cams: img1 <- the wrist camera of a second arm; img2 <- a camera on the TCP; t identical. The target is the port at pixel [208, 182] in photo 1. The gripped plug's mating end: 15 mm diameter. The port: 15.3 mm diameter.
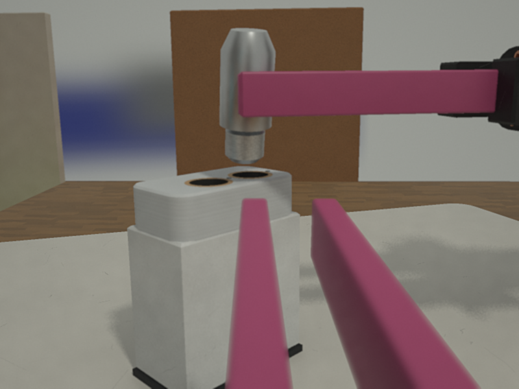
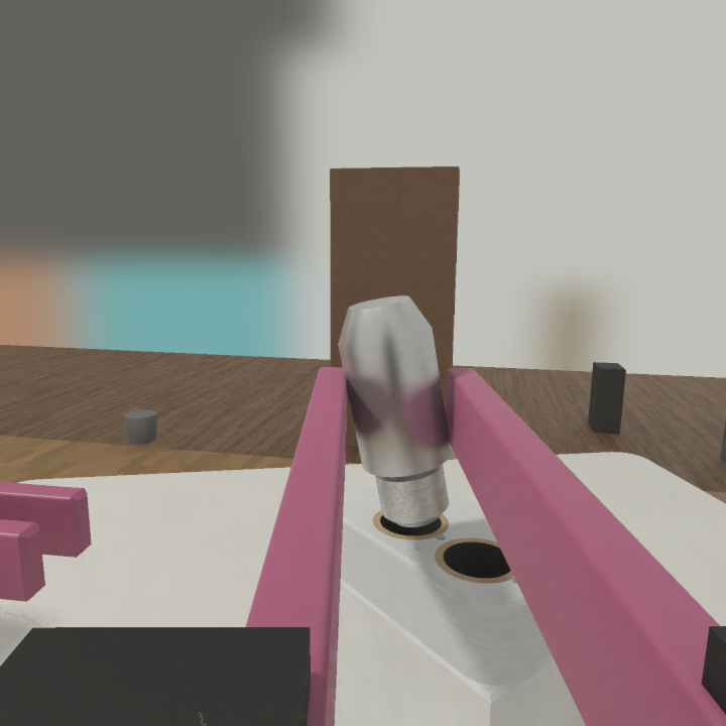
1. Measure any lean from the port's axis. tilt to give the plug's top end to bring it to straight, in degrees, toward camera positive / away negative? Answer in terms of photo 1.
-11°

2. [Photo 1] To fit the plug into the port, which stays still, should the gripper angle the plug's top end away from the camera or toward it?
Angle the top end 11 degrees away from the camera.

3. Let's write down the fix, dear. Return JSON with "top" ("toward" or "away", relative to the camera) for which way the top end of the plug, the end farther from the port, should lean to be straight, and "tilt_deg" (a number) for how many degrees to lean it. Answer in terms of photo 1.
{"top": "away", "tilt_deg": 11}

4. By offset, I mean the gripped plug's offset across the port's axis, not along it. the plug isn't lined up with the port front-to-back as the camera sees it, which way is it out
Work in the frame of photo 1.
back, away from the camera

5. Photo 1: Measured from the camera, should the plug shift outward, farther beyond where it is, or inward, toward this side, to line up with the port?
Inward

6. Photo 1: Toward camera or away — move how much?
1 mm toward the camera.

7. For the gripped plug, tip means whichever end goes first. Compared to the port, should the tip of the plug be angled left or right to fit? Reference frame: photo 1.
Right.

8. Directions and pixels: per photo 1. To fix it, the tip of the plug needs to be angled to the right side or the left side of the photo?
It needs to be angled to the right side.

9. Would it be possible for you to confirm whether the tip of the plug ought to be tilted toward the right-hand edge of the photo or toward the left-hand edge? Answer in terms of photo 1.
It ought to be tilted toward the right-hand edge.

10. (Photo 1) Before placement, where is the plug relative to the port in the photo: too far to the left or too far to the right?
It's too far to the right.
